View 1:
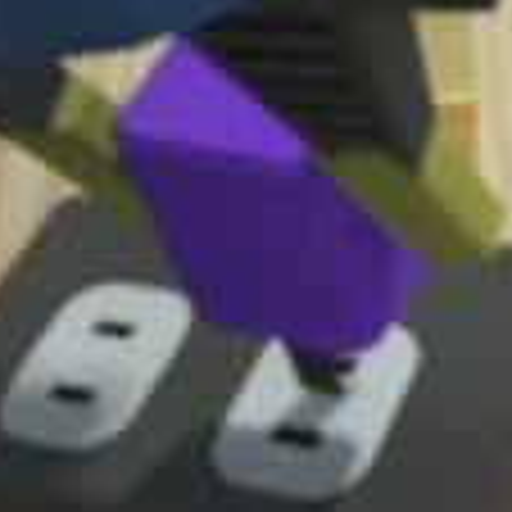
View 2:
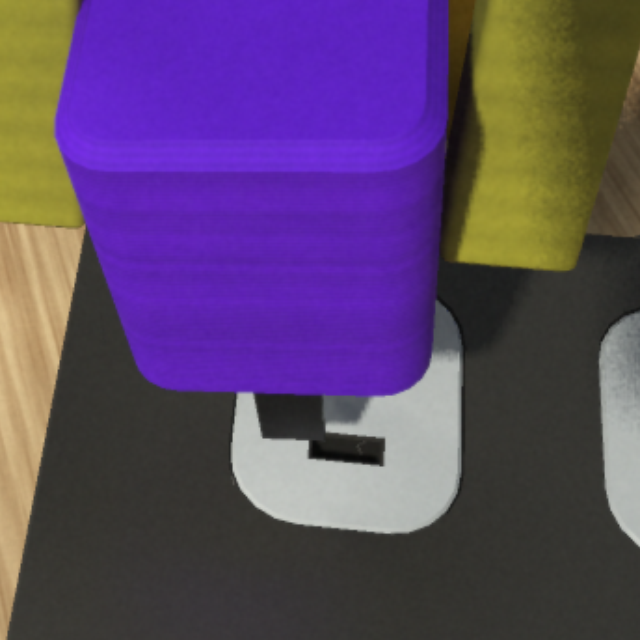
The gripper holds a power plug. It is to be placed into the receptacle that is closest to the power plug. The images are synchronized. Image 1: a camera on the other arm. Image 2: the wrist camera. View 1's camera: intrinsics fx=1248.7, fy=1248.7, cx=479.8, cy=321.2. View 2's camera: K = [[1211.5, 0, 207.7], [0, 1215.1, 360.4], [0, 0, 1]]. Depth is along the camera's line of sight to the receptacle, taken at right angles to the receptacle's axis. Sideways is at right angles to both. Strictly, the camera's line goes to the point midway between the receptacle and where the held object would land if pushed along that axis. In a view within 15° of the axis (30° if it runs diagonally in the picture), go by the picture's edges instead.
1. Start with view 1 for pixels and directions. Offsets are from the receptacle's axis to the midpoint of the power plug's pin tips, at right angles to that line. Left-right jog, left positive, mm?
6.3 mm
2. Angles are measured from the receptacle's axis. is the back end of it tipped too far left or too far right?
right
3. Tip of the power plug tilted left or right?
Left
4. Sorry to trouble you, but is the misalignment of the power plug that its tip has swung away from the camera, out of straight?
Yes
